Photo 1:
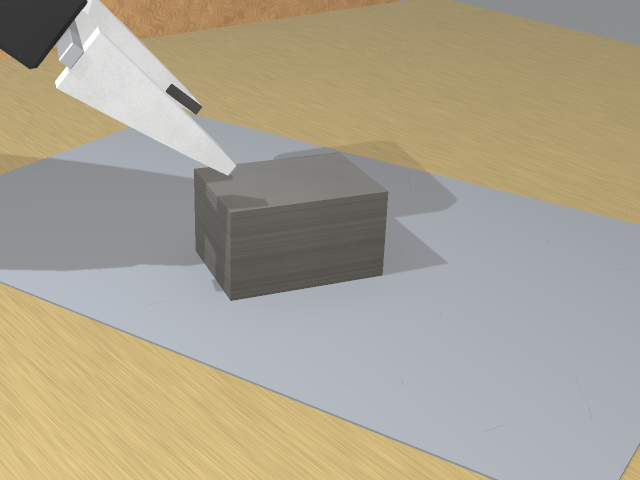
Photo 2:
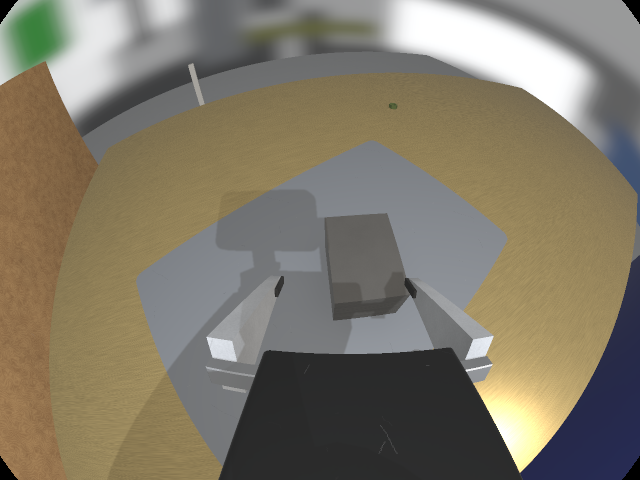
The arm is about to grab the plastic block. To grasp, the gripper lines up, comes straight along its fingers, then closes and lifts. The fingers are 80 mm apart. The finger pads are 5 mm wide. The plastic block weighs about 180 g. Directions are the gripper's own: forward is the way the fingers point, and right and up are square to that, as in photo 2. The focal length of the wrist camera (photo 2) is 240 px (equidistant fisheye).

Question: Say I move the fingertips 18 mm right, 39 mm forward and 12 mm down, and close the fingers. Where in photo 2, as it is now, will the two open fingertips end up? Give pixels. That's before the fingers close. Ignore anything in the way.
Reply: (315, 273) and (410, 274)

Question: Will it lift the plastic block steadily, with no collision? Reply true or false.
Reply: true

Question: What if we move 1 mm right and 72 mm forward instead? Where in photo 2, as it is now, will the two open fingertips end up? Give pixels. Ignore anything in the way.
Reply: (299, 247) and (384, 249)

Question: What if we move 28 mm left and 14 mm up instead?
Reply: (241, 257) and (364, 260)

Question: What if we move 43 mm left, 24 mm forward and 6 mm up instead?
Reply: (235, 257) and (339, 260)

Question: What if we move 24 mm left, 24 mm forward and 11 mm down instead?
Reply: (260, 277) and (364, 280)

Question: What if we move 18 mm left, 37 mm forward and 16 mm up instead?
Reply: (269, 240) and (371, 242)

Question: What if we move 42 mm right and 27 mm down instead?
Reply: (346, 316) and (450, 312)

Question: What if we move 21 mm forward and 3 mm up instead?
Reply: (289, 263) and (397, 265)

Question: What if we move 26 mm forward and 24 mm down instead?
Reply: (292, 293) and (392, 295)
